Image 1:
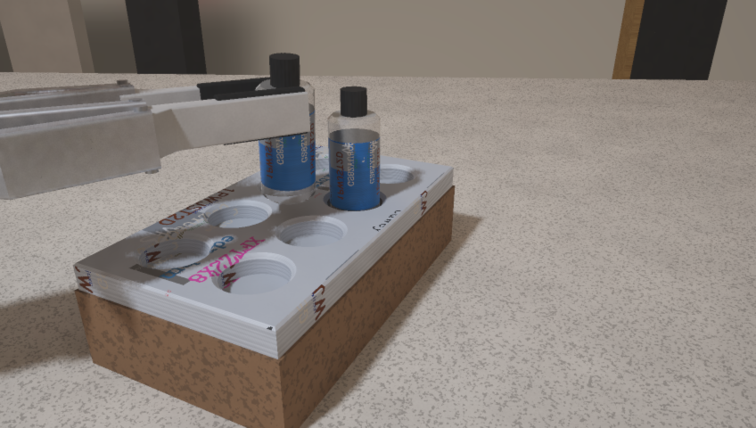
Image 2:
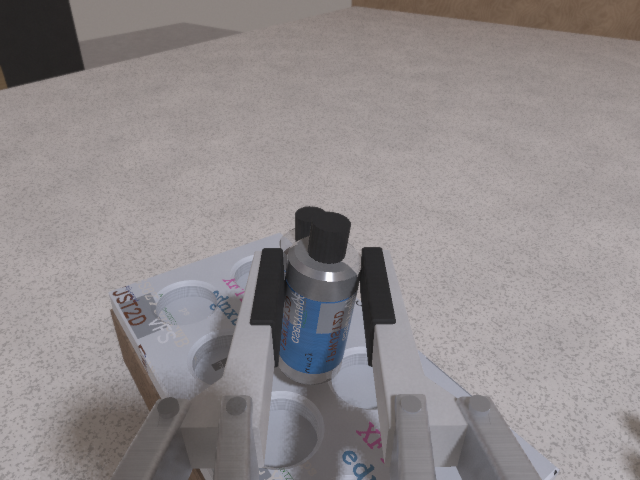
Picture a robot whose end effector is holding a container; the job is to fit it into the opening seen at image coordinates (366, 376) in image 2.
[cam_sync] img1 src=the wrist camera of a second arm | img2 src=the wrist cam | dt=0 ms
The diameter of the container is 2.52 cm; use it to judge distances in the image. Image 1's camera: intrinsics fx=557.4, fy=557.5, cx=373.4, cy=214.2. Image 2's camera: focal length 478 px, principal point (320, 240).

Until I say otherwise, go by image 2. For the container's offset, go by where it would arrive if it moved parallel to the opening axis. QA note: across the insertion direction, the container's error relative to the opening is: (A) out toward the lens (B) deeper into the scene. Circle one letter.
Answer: A
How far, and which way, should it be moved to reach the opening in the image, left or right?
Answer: 23.2 mm right
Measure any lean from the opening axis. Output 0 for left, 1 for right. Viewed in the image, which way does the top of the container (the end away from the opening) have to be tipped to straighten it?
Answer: 0
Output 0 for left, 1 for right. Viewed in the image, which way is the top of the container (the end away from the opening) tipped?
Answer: 1
